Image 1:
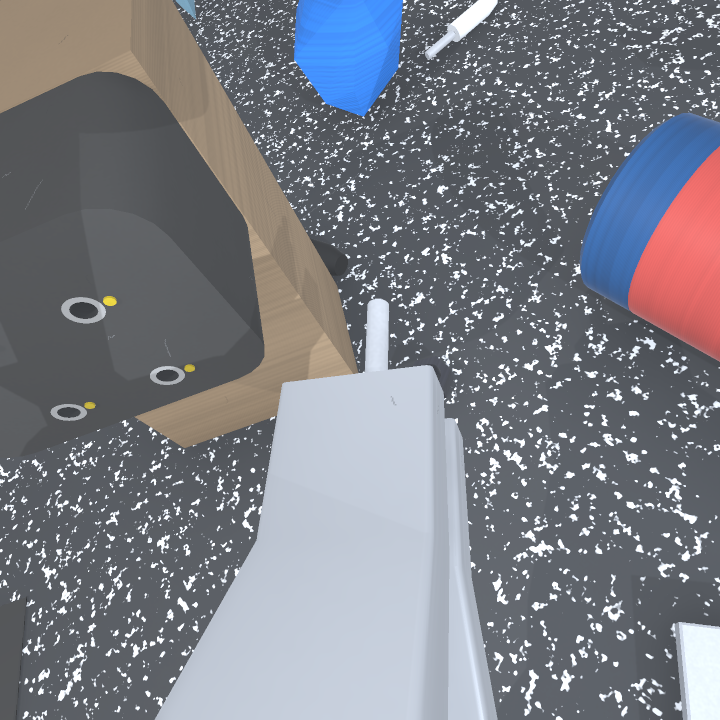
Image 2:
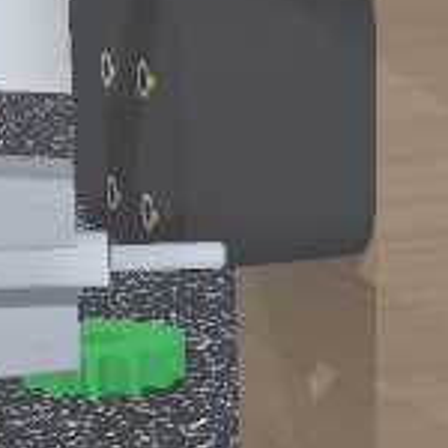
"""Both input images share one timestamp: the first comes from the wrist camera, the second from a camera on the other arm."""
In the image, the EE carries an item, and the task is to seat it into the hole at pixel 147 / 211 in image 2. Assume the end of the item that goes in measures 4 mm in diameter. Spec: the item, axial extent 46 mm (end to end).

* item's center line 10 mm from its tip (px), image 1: (377, 348)
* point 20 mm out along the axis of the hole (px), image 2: (39, 221)
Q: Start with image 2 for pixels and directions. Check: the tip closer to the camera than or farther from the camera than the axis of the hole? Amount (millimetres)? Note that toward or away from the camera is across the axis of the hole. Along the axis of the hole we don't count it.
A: closer, 44.0 mm
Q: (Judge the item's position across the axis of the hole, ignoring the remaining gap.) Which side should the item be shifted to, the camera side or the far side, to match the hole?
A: The far side, 44.0 mm.
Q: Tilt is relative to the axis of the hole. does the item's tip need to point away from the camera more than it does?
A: yes
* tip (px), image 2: (224, 254)
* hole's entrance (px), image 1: (167, 375)
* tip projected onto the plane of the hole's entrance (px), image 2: (236, 253)
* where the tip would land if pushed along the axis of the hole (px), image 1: (376, 295)
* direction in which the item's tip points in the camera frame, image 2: [1.00, -0.04, 0.05]
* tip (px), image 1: (378, 302)
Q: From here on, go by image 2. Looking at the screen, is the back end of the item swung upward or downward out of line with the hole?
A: upward
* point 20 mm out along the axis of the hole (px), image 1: (169, 466)
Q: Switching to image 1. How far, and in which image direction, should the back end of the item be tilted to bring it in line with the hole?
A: 14° to the right
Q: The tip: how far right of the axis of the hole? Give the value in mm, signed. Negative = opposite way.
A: 41.7
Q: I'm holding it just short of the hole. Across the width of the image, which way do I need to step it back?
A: To the left.
